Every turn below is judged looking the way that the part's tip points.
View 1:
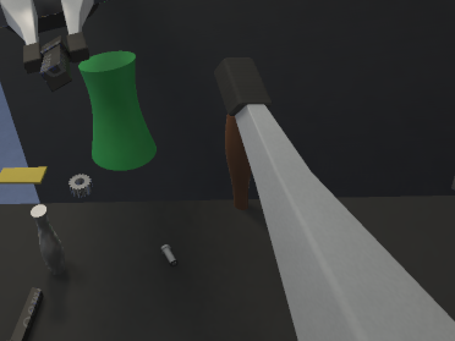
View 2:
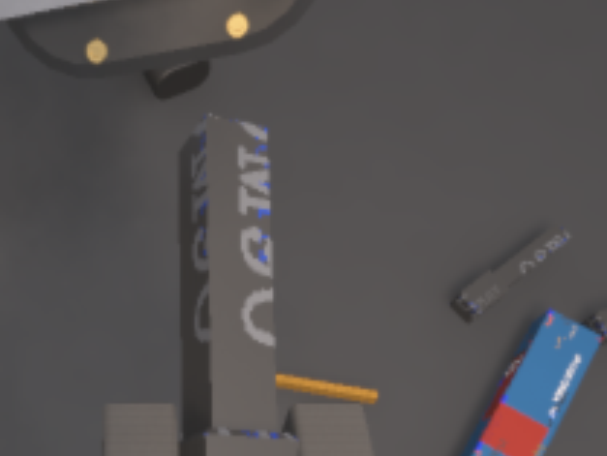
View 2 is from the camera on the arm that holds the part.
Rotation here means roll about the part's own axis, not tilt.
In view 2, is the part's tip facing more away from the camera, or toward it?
away
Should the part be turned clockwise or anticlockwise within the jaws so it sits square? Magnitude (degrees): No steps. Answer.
18° anticlockwise
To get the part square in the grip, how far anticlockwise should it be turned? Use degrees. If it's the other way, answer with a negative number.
18
